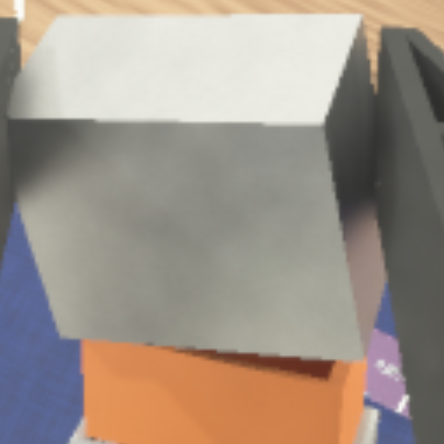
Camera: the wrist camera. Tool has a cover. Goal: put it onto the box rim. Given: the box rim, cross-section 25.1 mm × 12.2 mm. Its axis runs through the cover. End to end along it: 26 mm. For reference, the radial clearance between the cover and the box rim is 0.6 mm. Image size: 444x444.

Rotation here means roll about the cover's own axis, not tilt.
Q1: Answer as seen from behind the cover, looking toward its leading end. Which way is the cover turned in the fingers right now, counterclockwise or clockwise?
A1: clockwise
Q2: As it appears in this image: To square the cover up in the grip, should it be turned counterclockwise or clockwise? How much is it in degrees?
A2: counterclockwise, 16°
